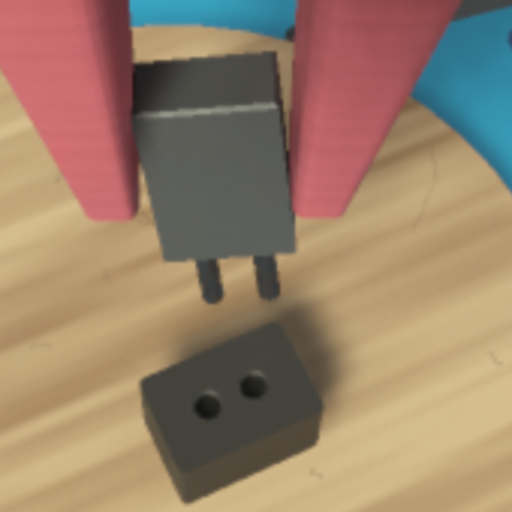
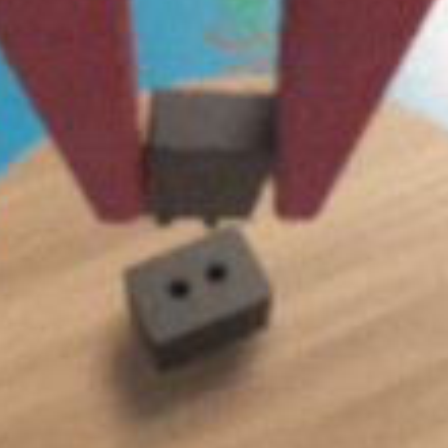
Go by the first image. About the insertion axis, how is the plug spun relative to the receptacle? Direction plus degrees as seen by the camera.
CW 24°

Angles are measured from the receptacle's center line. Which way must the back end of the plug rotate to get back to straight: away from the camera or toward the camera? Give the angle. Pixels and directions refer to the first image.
Toward the camera, 10°

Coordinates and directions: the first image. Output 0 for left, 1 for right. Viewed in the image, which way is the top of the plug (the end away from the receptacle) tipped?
0

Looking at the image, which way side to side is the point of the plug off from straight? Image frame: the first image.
Right

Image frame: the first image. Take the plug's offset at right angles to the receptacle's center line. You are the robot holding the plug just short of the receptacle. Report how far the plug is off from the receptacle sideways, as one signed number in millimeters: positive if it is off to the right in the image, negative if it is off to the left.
+0.8 mm

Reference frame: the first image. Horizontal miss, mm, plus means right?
0.8 mm

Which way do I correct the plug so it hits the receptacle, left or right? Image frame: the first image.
left

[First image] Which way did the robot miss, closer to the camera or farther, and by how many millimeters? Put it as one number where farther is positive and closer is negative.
+2.1 mm

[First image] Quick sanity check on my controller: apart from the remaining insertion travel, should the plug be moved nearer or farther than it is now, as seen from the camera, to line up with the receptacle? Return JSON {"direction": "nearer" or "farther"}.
{"direction": "nearer"}

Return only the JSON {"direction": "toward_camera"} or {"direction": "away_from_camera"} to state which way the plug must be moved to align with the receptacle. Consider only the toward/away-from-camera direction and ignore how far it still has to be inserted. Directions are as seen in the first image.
{"direction": "toward_camera"}
